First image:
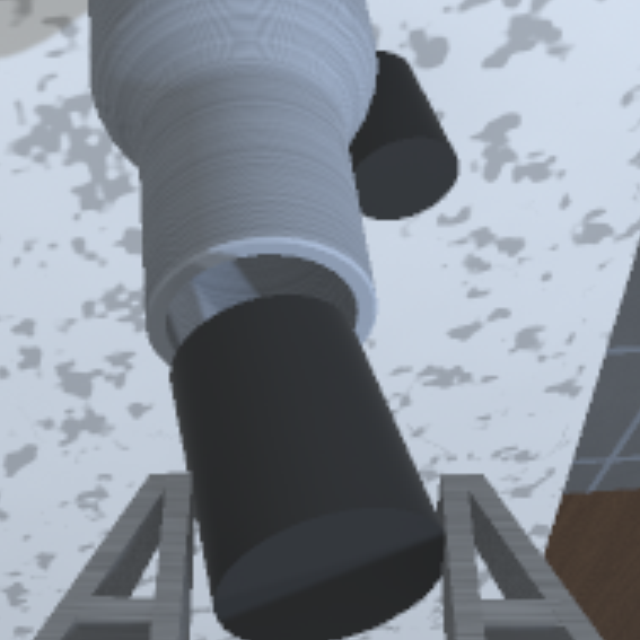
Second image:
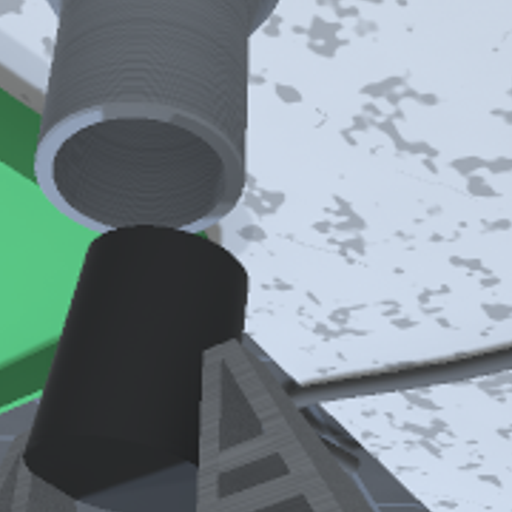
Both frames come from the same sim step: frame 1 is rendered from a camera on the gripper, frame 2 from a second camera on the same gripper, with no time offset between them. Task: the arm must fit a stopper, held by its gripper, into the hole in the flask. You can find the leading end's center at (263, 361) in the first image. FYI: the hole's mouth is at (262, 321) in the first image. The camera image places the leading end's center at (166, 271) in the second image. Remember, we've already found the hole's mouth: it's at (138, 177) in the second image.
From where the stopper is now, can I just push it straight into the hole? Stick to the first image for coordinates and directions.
No. Tilt the stopper's back end 9 degrees left, pivoting on its leading end. Move the stopper 6.0 mm away from the camera. Then push it straight in.
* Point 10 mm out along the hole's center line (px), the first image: (270, 393)
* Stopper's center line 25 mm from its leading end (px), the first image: (330, 572)
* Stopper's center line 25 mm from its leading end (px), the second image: (124, 471)
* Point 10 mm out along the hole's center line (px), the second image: (132, 243)
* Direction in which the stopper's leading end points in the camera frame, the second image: [0.22, -0.81, 0.54]
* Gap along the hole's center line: 10.4 mm
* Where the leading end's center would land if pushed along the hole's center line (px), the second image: (171, 202)
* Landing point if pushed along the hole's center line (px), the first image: (255, 284)

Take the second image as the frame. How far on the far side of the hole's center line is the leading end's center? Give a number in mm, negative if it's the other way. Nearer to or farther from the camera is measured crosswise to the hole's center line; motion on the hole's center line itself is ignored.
4.2

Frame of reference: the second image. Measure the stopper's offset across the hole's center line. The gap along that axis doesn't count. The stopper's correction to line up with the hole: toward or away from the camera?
Toward
